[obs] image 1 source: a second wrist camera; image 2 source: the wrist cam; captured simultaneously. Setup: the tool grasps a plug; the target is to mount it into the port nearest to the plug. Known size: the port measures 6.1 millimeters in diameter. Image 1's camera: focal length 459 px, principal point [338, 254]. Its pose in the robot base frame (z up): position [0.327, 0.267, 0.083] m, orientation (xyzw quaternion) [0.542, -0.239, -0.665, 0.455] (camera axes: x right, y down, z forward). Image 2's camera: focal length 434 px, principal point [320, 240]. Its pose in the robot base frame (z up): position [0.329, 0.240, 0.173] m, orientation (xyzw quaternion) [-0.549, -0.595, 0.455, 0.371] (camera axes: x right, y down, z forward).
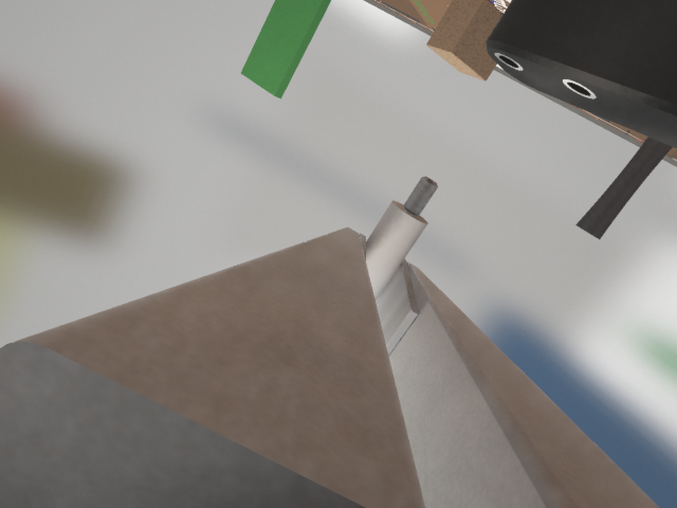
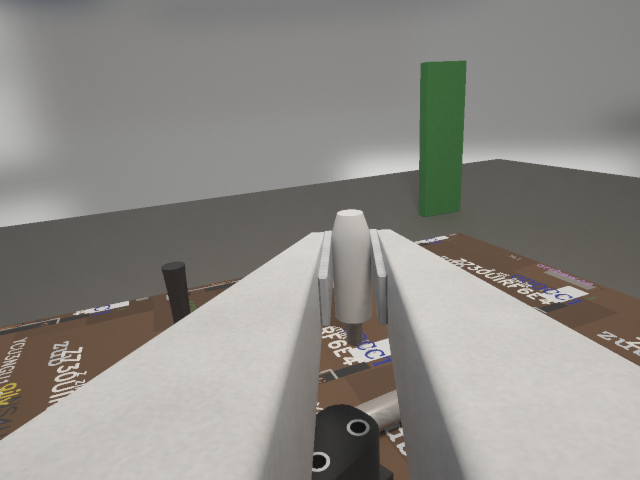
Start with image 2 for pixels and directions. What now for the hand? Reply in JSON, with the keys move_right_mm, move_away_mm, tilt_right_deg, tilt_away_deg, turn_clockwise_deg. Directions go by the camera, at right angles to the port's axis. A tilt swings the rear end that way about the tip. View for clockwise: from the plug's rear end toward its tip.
{"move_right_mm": 0.0, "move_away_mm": 0.0, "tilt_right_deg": 0, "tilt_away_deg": 0, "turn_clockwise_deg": 0}
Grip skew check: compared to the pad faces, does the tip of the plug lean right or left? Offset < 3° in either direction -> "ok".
ok
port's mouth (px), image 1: [508, 61]
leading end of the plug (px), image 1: [431, 179]
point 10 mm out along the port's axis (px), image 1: [485, 96]
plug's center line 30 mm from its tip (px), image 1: [375, 264]
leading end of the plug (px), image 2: [354, 343]
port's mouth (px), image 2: [358, 427]
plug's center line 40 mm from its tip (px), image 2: [350, 233]
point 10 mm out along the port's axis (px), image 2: [357, 405]
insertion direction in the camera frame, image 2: [0.06, 0.95, 0.31]
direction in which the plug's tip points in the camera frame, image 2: [0.06, 0.95, 0.31]
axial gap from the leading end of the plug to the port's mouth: 36 mm
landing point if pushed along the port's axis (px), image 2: [358, 427]
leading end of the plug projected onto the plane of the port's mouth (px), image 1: [508, 61]
